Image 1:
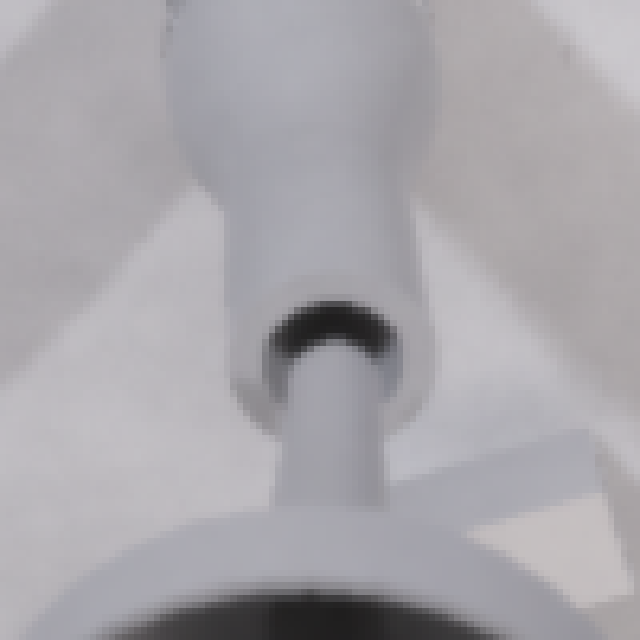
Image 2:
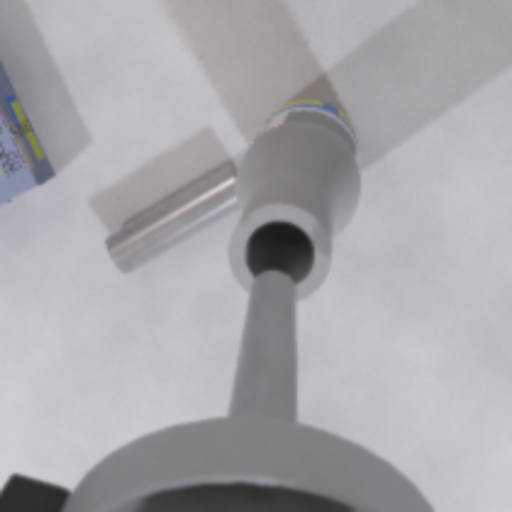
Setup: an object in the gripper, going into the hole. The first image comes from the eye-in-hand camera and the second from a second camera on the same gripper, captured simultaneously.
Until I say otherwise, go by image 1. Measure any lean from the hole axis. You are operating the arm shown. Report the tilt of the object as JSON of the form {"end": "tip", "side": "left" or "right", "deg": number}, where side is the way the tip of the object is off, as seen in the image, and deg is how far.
{"end": "tip", "side": "right", "deg": 3}

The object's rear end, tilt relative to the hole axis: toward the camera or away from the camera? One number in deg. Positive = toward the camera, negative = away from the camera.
8

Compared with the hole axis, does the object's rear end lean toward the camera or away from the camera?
toward

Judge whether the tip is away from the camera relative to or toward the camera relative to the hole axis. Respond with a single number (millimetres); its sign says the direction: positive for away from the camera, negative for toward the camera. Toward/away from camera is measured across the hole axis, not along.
-4.0

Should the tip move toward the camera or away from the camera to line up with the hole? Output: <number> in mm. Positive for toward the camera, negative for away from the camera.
-4.0
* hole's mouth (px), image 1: (333,363)
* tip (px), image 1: (335,385)
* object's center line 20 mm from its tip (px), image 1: (331,473)
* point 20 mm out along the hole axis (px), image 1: (343,471)
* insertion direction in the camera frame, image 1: [0.00, -0.65, 0.76]
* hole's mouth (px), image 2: (279,254)
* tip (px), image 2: (273,291)
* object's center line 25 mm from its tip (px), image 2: (267,358)
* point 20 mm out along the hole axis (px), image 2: (271,284)
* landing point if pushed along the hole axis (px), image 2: (277,274)
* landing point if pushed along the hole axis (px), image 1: (329,327)

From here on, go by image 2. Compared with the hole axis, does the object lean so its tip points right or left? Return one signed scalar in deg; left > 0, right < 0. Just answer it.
4

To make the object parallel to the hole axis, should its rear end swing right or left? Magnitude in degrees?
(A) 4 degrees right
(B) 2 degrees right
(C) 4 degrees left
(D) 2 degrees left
C

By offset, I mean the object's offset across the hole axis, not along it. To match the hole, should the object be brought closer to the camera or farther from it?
Closer

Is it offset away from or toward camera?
Away
